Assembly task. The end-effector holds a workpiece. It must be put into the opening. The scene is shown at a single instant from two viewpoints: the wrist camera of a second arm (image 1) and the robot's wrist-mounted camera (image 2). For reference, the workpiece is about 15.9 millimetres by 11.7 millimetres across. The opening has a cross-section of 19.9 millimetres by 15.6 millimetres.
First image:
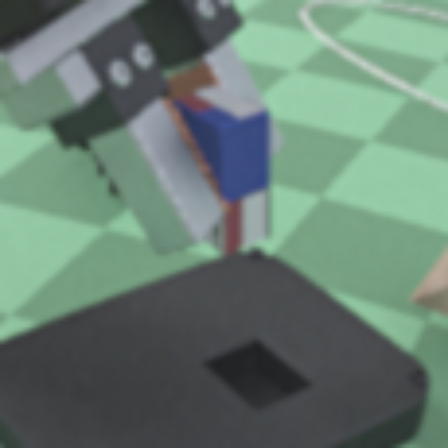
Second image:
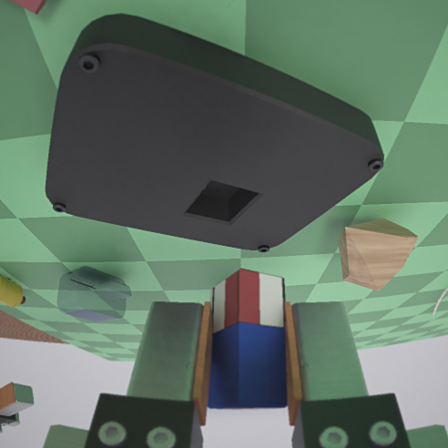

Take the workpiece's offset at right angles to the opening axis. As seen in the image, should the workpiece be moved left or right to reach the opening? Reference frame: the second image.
Left
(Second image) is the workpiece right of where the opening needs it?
yes
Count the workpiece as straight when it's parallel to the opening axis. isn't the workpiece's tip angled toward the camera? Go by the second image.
no
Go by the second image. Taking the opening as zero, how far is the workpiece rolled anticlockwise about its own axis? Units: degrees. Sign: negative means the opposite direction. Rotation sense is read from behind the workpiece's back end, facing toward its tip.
1
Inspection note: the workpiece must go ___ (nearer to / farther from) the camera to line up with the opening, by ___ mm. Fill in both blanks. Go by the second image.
Farther from, 11.8 mm
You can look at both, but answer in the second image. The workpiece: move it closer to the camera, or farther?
Farther
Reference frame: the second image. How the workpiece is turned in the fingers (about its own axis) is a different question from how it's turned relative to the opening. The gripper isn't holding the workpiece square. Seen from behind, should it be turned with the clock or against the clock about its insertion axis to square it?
It should be turned against the clock.
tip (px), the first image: (223, 231)
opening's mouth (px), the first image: (257, 370)
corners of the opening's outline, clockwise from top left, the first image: (201, 359), (258, 336), (314, 382), (257, 408)
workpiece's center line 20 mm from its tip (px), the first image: (221, 148)
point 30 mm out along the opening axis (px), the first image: (266, 255)
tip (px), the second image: (245, 282)
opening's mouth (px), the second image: (221, 205)
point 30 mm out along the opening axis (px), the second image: (224, 300)
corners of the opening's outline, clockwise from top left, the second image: (211, 182), (260, 195), (229, 224), (185, 214)
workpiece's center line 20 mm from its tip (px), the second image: (245, 365)
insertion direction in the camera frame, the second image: [-0.06, -0.86, 0.50]
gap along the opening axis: 29.2 mm
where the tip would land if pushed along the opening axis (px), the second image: (239, 182)
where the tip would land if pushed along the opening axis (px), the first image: (219, 341)
